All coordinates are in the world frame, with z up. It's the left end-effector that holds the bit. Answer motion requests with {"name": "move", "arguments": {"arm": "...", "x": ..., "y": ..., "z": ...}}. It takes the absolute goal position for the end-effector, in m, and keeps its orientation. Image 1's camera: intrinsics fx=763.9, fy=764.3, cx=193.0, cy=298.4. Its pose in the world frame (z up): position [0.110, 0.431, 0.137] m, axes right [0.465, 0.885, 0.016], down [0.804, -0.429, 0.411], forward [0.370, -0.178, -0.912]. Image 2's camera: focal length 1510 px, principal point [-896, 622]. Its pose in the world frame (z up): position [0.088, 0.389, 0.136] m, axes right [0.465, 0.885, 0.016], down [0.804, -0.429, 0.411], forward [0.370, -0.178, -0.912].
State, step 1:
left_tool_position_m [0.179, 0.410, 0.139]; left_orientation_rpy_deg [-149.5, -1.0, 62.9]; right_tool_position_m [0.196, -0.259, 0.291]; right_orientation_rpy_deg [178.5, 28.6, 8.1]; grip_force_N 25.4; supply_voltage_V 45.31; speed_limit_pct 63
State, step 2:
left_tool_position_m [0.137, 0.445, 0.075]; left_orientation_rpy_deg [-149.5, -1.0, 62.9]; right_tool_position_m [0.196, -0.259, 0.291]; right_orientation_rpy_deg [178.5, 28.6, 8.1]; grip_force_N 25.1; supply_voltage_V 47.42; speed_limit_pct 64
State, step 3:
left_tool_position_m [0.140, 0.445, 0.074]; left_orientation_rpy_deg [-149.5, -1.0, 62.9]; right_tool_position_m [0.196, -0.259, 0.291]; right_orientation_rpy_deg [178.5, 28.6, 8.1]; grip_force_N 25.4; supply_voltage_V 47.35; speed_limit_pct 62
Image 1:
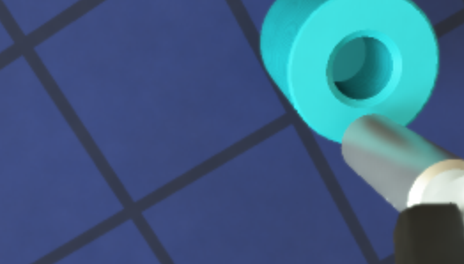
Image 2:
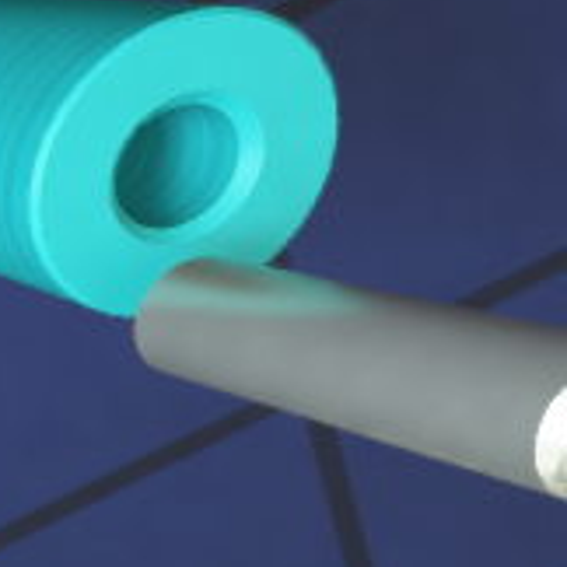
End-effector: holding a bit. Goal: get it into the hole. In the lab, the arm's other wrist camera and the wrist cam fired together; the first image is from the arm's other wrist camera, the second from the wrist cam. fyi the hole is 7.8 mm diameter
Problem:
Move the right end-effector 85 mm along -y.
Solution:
{"name": "move", "arguments": {"arm": "right", "x": 0.196, "y": -0.344, "z": 0.291}}
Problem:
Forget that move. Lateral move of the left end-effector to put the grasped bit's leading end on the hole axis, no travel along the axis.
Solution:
{"name": "move", "arguments": {"arm": "left", "x": 0.132, "y": 0.448, "z": 0.074}}
